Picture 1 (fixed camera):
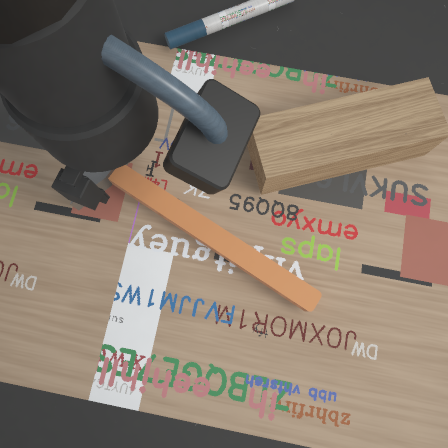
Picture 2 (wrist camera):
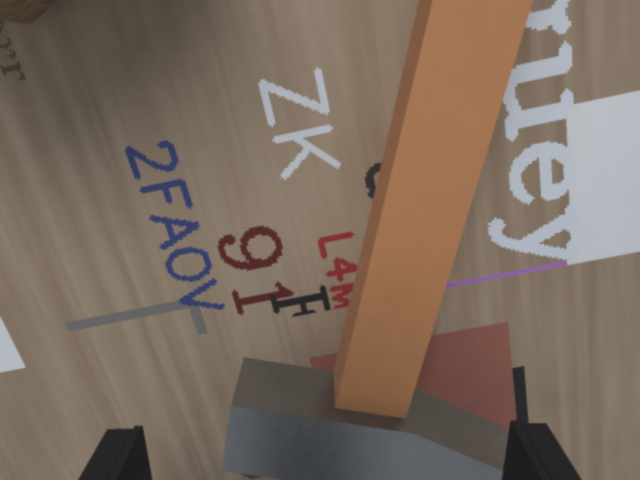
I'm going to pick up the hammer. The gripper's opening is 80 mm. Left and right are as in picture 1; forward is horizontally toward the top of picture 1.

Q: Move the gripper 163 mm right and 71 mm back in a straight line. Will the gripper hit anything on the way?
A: Yes
